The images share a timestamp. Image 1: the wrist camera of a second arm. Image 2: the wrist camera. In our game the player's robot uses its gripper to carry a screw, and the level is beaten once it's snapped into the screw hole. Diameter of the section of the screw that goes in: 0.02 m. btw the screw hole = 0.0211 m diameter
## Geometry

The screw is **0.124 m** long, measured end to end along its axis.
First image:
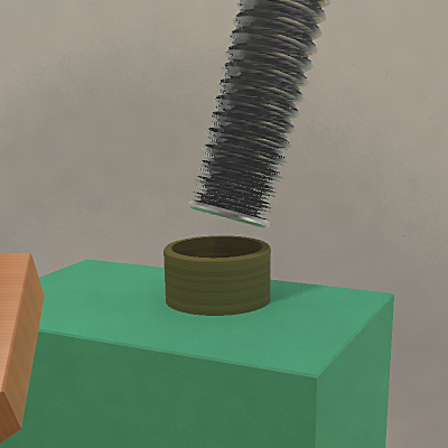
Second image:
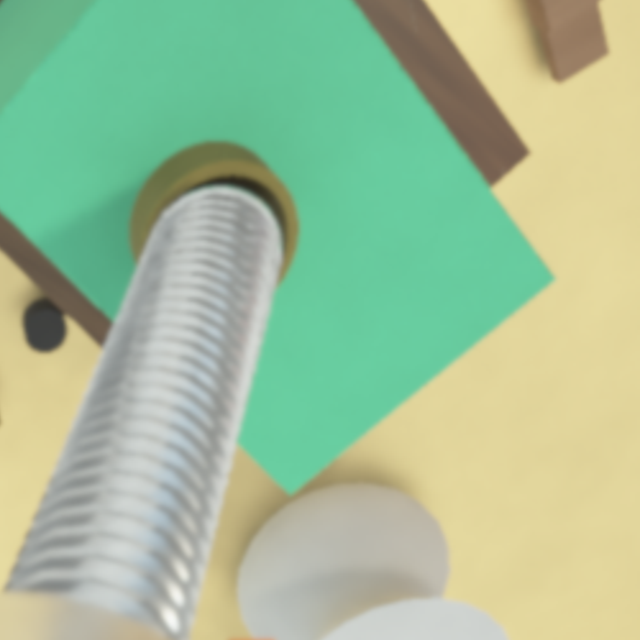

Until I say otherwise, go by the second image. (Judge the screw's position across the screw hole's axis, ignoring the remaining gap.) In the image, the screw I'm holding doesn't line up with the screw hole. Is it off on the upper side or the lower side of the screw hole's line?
upper
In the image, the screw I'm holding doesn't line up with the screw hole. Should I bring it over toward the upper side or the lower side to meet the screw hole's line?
lower
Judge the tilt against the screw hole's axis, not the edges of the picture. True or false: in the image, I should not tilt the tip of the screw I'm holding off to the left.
False
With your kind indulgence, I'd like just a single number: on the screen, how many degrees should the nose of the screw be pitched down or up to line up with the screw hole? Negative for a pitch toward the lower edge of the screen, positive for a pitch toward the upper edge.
-6.7°
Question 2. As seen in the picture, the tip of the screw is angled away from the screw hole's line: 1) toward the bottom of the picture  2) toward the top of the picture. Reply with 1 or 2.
2
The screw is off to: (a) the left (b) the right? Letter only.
a
